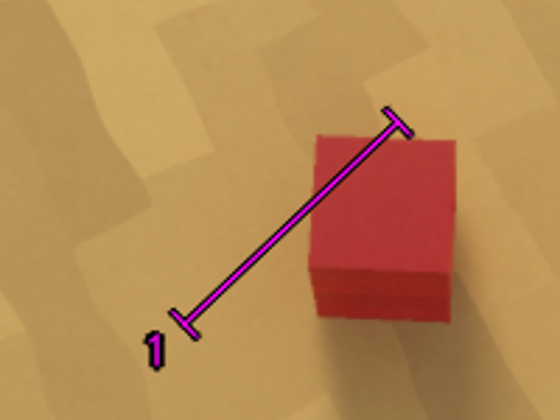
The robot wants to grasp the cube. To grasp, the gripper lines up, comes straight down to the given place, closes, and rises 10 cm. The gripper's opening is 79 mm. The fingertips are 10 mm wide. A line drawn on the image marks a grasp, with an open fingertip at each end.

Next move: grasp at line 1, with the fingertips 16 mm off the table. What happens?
It slips out as the fingers close.
